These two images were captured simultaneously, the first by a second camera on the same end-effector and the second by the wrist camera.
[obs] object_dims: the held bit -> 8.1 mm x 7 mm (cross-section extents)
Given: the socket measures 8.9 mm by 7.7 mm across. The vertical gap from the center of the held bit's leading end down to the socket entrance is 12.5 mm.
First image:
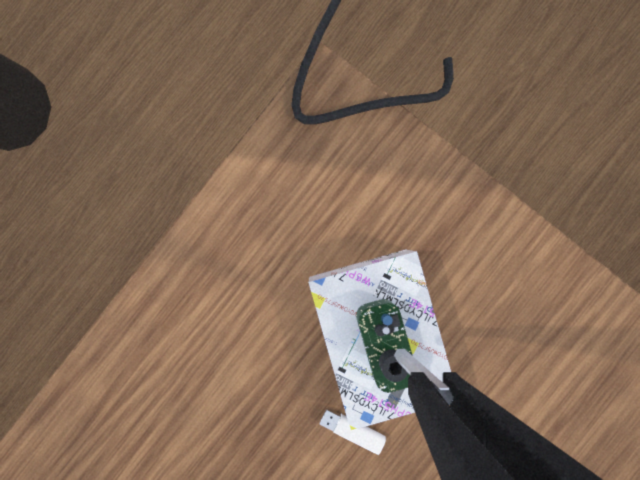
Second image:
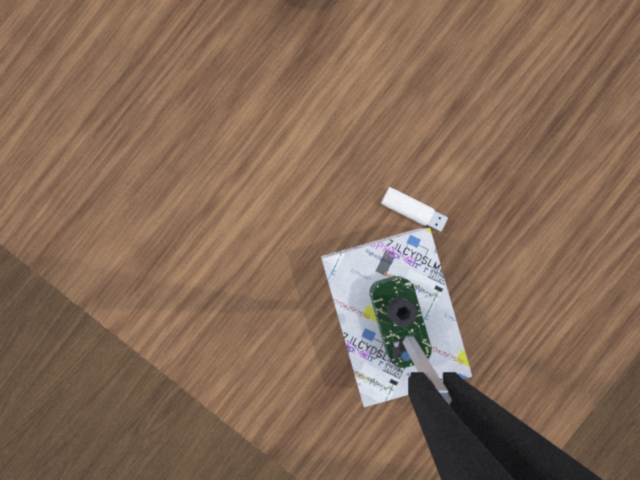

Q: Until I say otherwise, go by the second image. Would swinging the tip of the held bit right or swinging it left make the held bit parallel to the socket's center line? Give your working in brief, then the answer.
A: Tip at [409, 342]
30 mm back along its center line: [424, 367]
If it were straight, that would be at [427, 362]
The difference has a component of 3.2 px left
At about 2.08 px/mm, that's 3.2 / 2.08 = 1.5 mm
Its tail end leans asin(1.5 / 30) = 3° that way, so its tip points right
So: left

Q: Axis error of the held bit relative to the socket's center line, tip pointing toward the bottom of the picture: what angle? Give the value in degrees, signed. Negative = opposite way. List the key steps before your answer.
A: Tip at [409, 342]
30 mm back along its center line: [424, 367]
If it were straight, that would be at [427, 362]
The difference has a component of 4.5 px toward the bottom of the picture
At about 2.08 px/mm, that's 4.5 / 2.08 = 2.2 mm
Its tail end leans asin(2.2 / 30) = 4° that way, so its tip points toward the top of the picture
So: -4

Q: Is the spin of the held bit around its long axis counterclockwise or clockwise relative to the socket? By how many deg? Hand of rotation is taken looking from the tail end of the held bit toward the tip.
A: clockwise, 16°

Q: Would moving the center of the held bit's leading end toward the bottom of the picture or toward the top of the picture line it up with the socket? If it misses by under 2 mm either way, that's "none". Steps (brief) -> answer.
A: Tip at [409, 342], socket at [403, 313]
Gap along the axis ≈ 12.5 mm
Pushed straight in, it lands at [403, 335]
Its miss has a component of 21.6 px toward the bottom of the picture
Scale that way ≈ 1.64 px/mm
Offset = 21.6 / 1.64 = 13.2 mm
So: up
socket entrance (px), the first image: [395, 368]
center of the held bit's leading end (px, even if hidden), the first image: [400, 354]
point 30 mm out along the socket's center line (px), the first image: [409, 392]
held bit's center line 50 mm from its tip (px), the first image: [437, 390]
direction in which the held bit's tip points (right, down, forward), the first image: [-0.05, 0.07, 1.00]
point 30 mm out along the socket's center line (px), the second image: [419, 327]
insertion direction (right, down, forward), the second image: [0.00, 0.00, 1.00]
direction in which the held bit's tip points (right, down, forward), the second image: [0.05, -0.07, 1.00]
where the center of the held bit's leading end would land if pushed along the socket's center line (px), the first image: [395, 347]

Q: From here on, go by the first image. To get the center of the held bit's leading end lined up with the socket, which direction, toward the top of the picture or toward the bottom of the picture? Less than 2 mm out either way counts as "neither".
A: down

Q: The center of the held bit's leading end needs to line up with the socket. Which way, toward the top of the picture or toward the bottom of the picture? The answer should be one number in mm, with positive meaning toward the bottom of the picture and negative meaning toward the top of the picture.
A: 13.2
